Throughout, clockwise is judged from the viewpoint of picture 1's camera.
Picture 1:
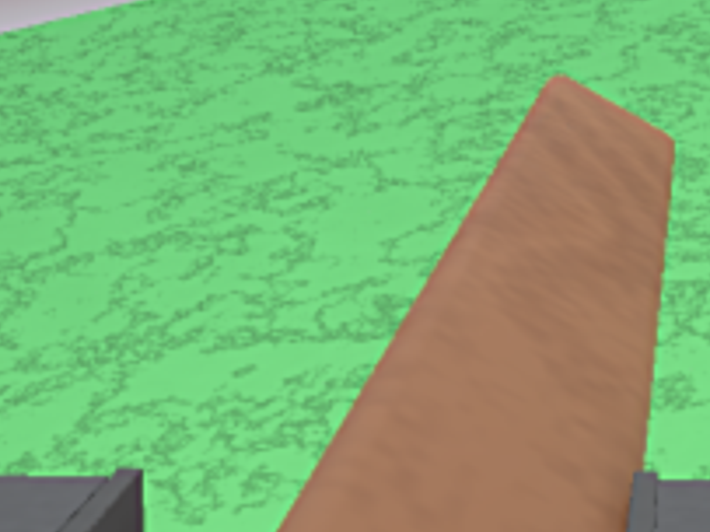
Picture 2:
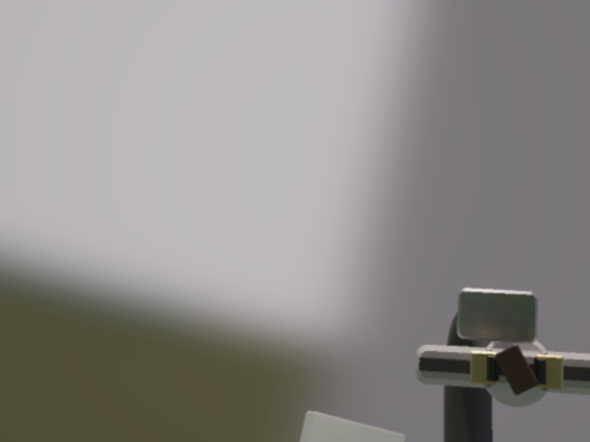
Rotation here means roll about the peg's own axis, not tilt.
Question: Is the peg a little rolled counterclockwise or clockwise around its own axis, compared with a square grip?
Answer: clockwise
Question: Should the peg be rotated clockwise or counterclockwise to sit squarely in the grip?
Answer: counterclockwise
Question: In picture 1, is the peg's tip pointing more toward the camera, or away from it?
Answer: away
